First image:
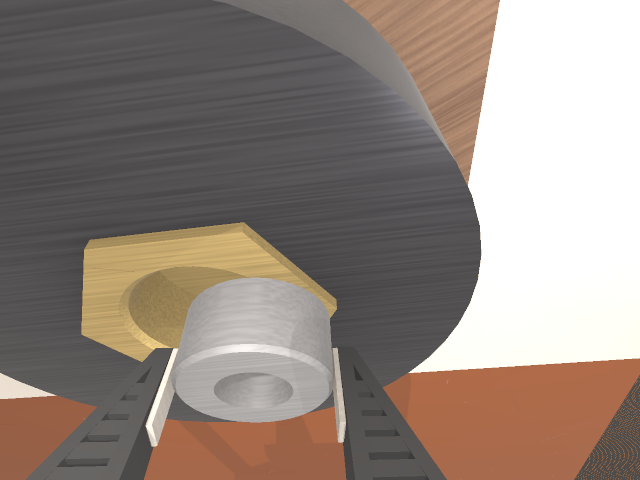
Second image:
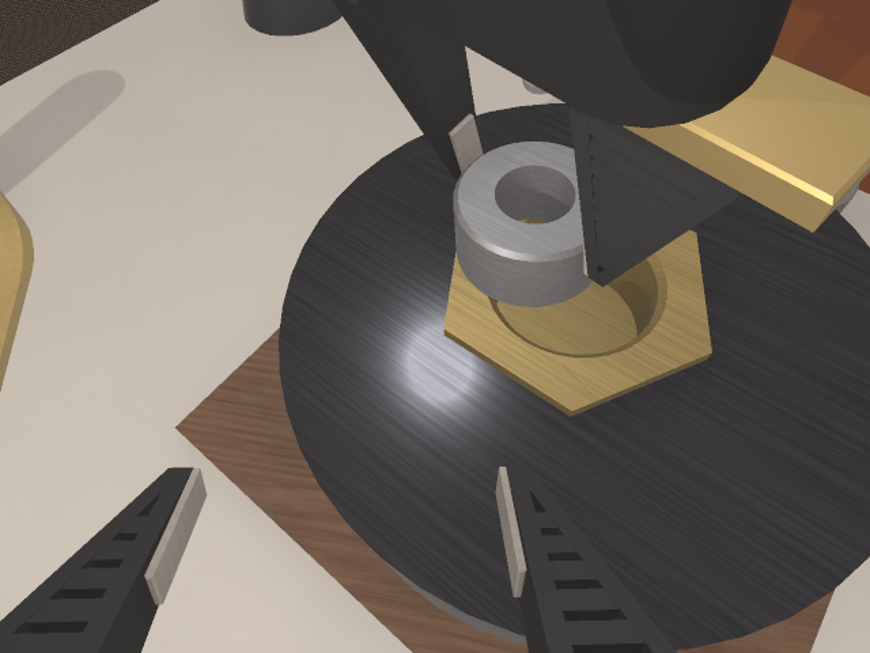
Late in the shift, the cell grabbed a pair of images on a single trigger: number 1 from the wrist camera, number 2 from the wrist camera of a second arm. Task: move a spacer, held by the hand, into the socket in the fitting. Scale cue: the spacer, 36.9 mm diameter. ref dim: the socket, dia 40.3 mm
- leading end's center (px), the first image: [259, 323]
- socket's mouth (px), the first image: [206, 321]
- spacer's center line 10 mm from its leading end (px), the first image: [256, 358]
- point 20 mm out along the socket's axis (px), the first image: [191, 395]
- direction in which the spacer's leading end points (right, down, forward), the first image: [-0.03, -0.69, 0.72]
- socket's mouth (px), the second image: [574, 278]
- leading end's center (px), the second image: [528, 246]
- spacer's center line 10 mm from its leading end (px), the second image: [531, 219]
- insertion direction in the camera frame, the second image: [0.07, 0.53, 0.85]
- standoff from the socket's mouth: 1 mm
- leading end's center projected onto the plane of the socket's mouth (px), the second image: [528, 249]
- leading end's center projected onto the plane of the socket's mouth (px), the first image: [260, 319]

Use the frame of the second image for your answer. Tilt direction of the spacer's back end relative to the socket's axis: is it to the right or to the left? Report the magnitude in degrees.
0 deg

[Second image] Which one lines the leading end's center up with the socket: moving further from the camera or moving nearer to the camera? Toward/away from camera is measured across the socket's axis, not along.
nearer

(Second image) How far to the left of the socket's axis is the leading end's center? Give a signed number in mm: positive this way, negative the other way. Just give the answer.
+12

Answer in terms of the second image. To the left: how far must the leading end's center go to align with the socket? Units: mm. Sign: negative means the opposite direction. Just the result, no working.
-12

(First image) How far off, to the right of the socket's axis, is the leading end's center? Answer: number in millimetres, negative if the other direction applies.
+14

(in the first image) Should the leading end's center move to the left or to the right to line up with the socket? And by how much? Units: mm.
left, 14 mm
